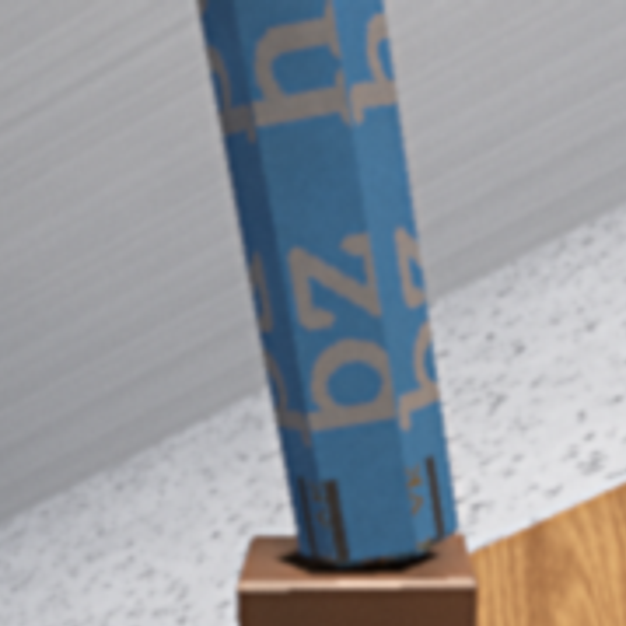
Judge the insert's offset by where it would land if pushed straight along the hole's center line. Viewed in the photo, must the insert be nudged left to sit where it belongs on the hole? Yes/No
Yes
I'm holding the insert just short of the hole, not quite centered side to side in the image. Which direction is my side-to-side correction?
Leftward.
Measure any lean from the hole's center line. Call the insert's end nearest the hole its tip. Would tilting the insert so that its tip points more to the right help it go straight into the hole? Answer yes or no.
no
